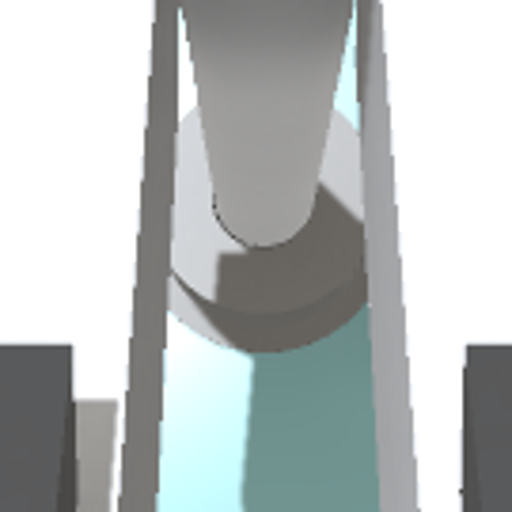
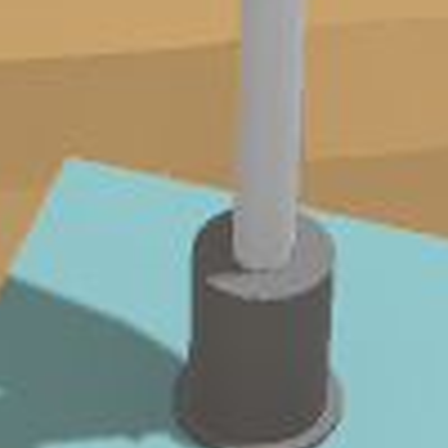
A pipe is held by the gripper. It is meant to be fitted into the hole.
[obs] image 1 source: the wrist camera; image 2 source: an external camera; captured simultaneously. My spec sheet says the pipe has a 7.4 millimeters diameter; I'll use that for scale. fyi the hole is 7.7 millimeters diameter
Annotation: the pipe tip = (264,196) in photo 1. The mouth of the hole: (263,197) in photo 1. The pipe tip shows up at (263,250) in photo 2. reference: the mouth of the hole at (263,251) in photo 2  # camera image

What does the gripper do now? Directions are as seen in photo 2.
It's lined up and straight, so slide it straight in.
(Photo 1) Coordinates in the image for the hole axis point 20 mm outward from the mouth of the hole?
(262,171)
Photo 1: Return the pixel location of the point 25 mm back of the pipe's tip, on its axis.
(264,164)
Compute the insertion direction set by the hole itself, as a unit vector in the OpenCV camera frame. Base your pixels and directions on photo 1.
[0.01, 0.18, 0.98]
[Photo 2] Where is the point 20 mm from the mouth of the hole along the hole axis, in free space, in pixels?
(268,121)
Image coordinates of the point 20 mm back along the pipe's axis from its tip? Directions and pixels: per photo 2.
(268,121)
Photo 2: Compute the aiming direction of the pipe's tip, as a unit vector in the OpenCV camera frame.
[-0.01, 0.68, 0.73]
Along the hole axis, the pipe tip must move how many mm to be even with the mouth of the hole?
0.2 mm
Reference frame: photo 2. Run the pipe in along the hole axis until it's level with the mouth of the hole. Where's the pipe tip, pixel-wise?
(263,251)
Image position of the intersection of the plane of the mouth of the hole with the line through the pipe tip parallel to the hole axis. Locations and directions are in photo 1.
(264,196)
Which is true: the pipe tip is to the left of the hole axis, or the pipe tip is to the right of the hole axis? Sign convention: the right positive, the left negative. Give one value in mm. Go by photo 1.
0.1
